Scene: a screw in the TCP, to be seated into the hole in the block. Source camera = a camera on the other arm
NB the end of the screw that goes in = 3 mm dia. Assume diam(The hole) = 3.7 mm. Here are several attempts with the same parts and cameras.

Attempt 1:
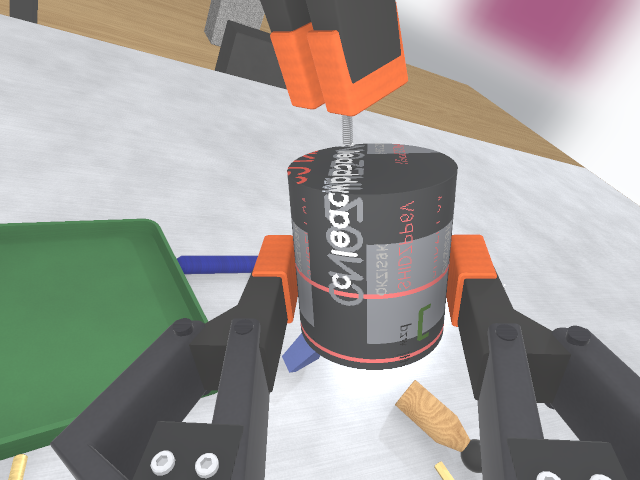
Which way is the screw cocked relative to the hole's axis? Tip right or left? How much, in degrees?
0°
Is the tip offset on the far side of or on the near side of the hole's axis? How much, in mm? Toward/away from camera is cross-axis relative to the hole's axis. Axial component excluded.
0.0 mm
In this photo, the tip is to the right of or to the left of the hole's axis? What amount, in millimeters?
0.0 mm
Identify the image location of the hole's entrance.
[348, 167]

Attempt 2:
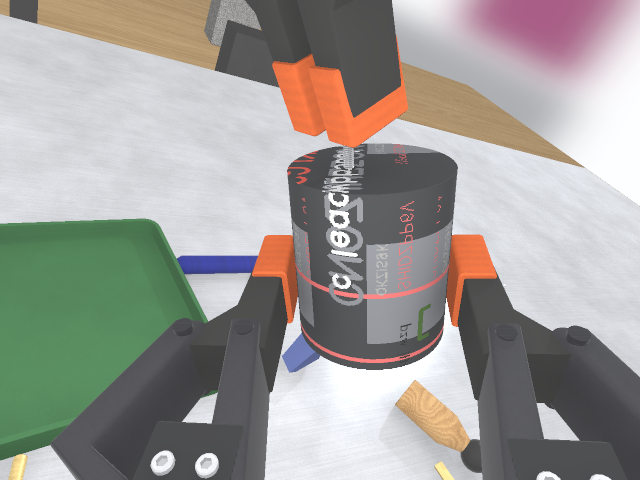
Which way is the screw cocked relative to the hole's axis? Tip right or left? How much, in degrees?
0°
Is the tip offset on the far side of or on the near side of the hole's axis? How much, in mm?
0.2 mm to the near side
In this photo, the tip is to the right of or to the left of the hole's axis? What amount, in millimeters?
0.1 mm right
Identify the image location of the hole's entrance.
[348, 167]

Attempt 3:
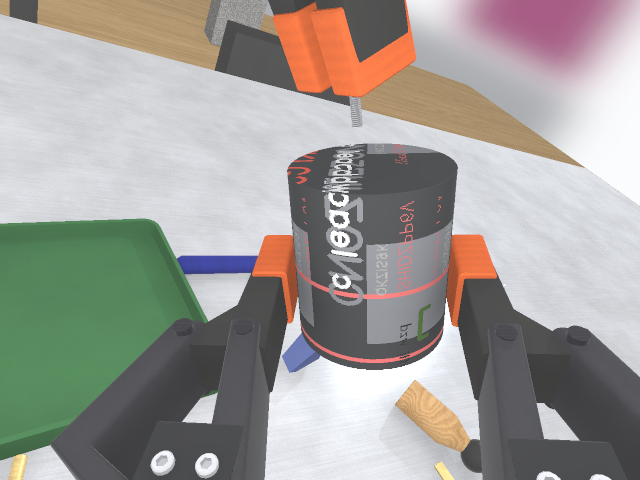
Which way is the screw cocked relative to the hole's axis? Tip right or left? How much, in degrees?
4° right
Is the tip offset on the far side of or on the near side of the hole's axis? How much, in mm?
0.0 mm
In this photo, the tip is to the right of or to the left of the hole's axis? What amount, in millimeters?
2.6 mm right
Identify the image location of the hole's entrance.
[348, 167]

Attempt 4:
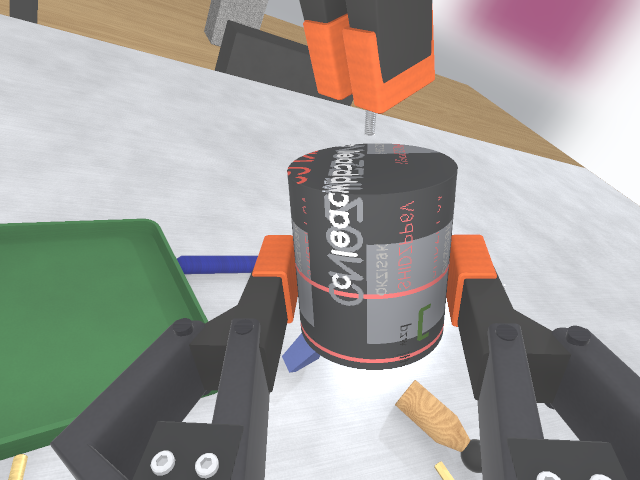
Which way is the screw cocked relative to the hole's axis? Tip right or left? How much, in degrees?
4° left
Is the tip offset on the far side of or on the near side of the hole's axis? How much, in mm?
5.1 mm to the far side
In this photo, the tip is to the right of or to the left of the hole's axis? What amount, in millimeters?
5.9 mm right
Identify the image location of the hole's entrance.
[348, 167]

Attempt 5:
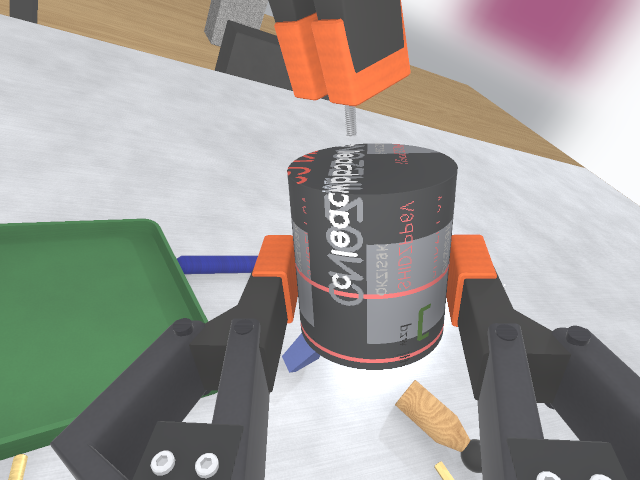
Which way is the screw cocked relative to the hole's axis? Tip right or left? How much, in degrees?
2° right
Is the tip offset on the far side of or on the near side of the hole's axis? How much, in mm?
2.1 mm to the far side
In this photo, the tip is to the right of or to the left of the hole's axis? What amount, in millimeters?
1.1 mm right
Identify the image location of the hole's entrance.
[348, 167]

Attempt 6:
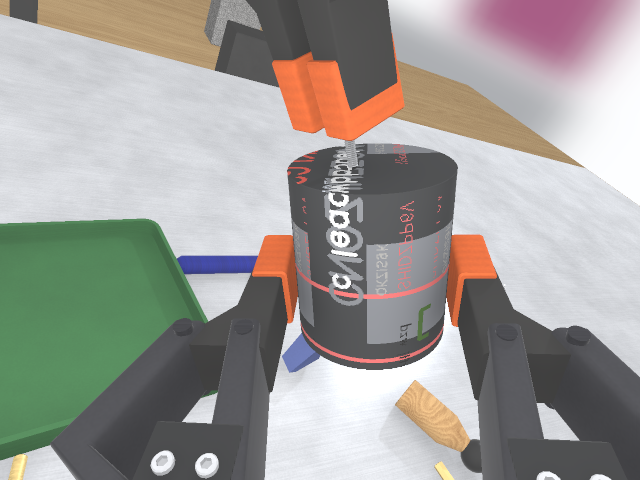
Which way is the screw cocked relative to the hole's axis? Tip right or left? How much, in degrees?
7° right
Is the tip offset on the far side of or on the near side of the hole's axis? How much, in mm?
0.6 mm to the far side
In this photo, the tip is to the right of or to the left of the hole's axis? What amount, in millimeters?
1.3 mm right
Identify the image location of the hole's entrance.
[348, 167]

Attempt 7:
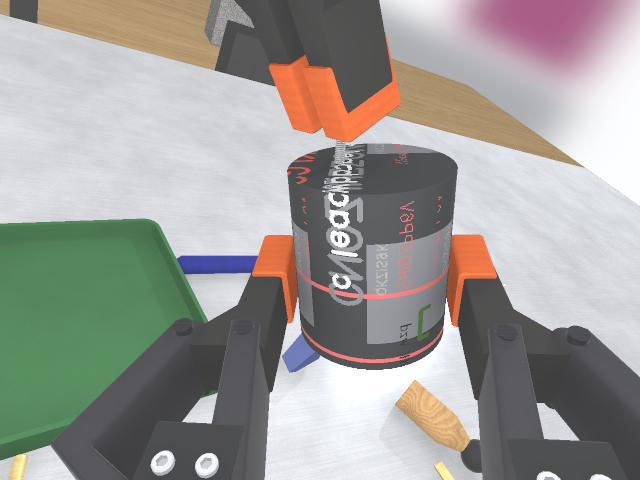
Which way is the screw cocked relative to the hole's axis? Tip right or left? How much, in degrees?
6° left
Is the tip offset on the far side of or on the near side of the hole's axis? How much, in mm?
4.2 mm to the far side
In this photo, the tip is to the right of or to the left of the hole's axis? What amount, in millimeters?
2.5 mm left
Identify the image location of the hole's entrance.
[348, 167]

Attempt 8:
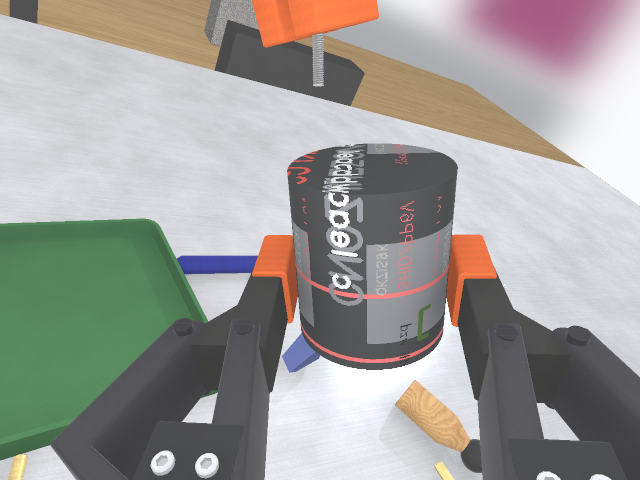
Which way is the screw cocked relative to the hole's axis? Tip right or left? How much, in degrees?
2° left
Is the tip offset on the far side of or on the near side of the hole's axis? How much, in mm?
3.0 mm to the far side
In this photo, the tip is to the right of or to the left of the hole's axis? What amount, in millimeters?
7.2 mm left
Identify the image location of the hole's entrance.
[348, 167]
